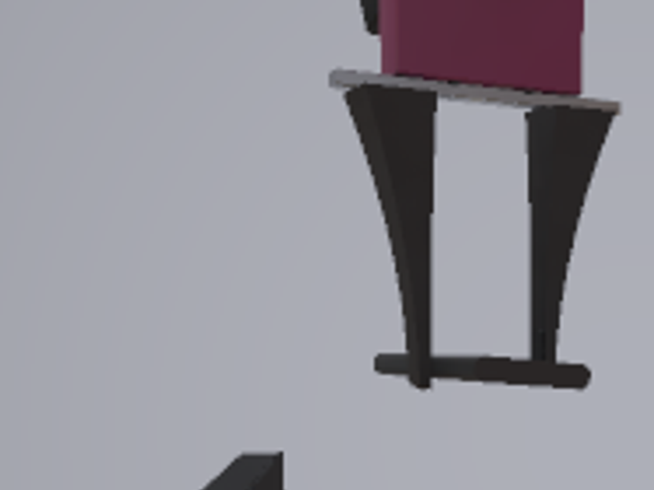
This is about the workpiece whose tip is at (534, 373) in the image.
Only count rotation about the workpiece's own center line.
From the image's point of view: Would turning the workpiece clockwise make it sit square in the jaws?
no
